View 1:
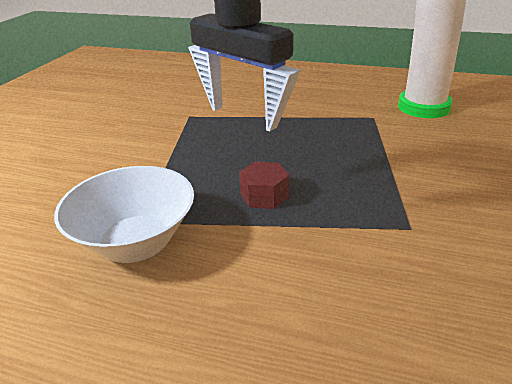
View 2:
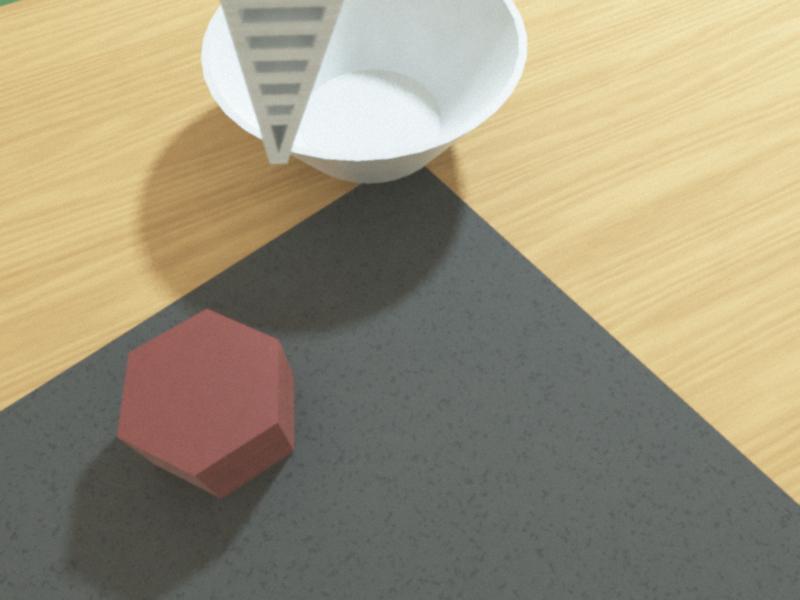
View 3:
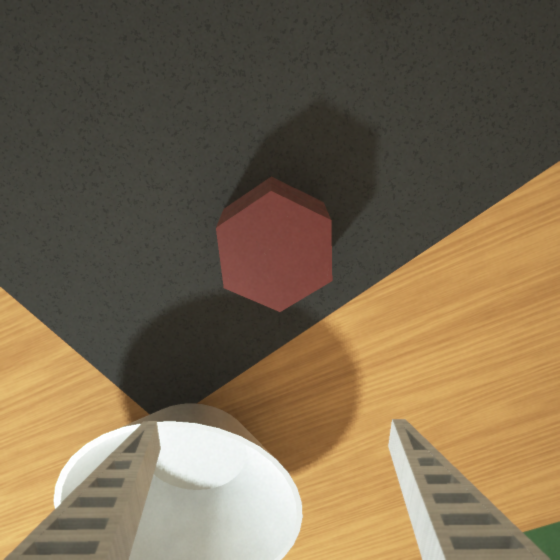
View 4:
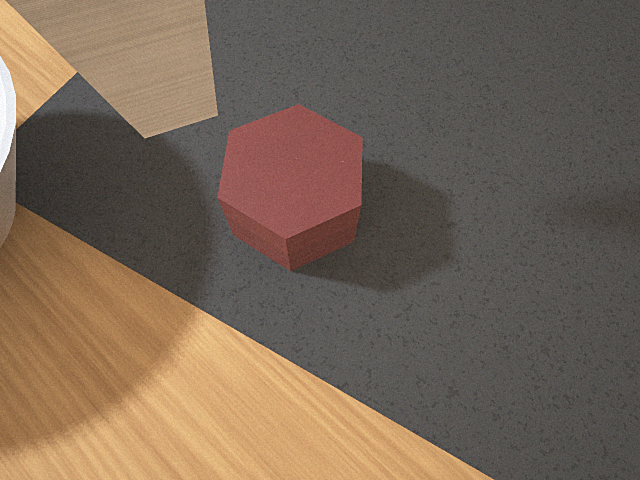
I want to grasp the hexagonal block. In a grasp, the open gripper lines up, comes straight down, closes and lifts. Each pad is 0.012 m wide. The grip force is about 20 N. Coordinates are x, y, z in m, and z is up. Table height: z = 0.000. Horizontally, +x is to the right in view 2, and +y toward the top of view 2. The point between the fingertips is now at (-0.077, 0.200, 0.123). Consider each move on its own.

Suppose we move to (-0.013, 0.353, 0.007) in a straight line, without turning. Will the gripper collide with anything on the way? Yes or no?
Yes

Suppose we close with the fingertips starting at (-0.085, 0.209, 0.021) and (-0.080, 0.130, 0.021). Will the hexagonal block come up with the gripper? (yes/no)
yes

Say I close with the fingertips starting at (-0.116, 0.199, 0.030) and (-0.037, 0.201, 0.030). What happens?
It slips out as the fingers close.

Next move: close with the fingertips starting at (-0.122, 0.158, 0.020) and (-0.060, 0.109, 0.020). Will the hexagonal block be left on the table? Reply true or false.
true

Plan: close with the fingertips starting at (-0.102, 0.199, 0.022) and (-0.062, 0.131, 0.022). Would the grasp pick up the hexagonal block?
Yes.

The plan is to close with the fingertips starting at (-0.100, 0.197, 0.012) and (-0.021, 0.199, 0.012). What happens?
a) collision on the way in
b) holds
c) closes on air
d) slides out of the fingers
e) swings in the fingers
d

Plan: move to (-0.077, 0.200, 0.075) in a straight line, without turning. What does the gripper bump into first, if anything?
Nothing

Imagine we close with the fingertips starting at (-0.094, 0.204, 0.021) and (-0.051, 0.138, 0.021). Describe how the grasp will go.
It's held firmly, and lifts cleanly.

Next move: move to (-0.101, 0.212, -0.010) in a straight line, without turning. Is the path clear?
No.

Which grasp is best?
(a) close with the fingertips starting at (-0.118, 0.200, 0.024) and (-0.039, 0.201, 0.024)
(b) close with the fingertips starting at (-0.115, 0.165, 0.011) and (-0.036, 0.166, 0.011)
(b)

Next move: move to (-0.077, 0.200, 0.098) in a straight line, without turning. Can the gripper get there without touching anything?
Yes

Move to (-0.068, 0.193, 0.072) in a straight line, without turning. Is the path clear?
Yes.

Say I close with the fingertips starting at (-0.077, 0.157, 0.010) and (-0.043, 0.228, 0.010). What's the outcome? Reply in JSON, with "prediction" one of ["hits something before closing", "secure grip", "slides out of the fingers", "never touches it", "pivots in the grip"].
{"prediction": "hits something before closing"}
